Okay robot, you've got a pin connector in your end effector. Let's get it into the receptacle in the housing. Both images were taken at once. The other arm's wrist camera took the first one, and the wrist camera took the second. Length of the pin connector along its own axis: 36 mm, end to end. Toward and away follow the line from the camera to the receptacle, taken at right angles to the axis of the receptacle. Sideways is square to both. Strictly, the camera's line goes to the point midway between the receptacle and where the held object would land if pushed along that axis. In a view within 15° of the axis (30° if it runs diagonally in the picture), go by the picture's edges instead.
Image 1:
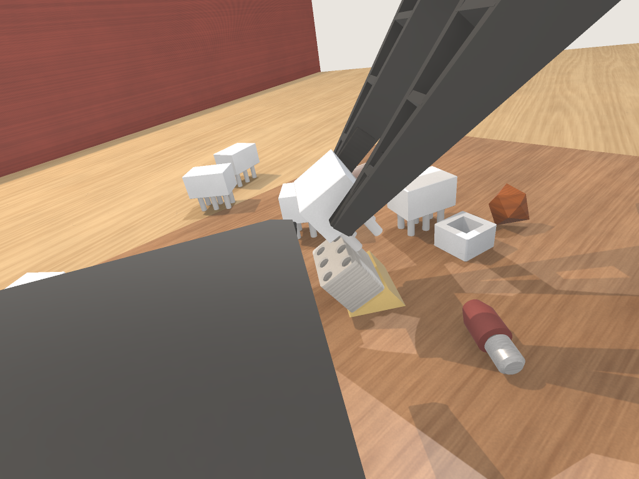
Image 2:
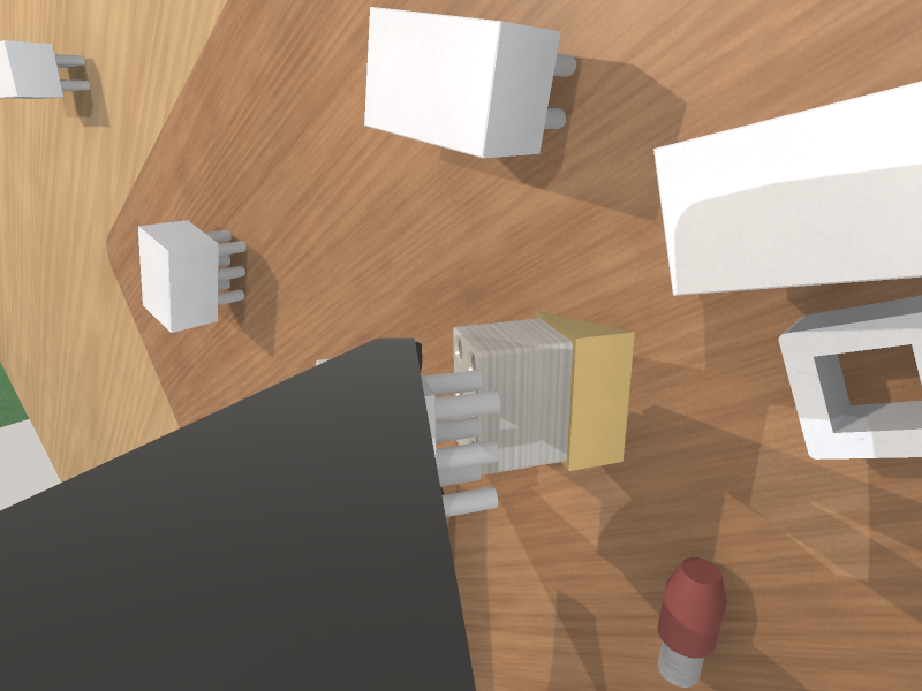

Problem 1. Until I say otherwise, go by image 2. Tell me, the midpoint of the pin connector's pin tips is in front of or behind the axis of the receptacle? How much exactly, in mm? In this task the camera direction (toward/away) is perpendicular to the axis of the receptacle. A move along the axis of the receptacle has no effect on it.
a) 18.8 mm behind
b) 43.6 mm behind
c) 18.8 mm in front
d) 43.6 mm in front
c
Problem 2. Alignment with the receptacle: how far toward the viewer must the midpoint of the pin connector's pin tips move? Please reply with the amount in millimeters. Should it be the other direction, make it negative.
-18.8
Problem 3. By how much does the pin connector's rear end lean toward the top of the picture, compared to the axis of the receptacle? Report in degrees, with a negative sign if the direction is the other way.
0.2
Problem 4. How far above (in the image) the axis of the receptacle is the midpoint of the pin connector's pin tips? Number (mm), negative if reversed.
-9.9
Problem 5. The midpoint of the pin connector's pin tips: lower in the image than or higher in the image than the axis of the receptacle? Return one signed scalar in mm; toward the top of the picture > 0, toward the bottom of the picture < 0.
-9.9
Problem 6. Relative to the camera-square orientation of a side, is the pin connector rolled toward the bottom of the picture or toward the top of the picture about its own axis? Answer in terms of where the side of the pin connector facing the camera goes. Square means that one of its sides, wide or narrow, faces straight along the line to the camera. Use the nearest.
down
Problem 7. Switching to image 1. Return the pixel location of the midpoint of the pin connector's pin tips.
(362, 228)
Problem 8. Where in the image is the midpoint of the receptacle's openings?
(331, 255)
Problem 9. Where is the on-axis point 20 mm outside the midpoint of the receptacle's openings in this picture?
(306, 231)
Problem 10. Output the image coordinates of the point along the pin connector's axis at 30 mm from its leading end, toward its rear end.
(324, 187)
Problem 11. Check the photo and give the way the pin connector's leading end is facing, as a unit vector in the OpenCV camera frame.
[0.64, 0.62, 0.45]
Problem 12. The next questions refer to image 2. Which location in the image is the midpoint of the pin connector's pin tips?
(486, 438)
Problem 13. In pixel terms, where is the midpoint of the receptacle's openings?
(465, 399)
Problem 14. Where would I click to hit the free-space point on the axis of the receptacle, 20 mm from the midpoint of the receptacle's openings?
(389, 410)
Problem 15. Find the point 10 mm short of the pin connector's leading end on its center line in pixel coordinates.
(444, 444)
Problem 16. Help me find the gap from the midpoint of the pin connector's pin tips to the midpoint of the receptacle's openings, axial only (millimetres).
1.3 mm
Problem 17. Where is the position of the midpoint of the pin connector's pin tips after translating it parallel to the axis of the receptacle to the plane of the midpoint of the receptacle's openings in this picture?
(491, 437)
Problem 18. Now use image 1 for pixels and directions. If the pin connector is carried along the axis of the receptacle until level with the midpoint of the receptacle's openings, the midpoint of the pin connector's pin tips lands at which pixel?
(363, 229)
